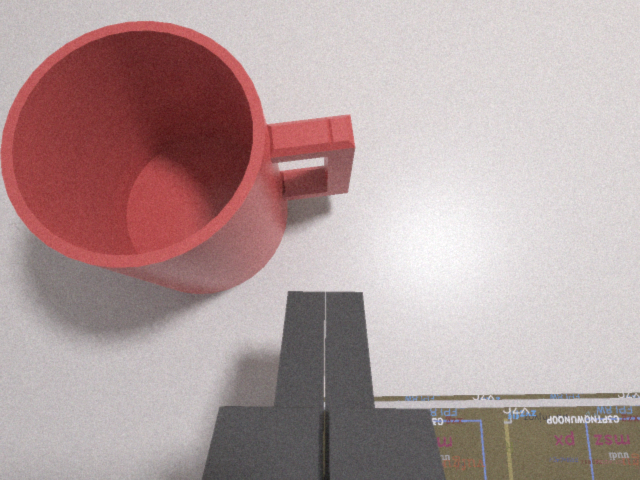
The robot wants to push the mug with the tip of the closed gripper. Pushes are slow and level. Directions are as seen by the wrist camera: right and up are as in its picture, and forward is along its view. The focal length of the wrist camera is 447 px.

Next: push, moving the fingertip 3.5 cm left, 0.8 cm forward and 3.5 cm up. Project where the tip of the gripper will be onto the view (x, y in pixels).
(217, 194)

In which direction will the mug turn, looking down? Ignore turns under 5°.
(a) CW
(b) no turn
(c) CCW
b
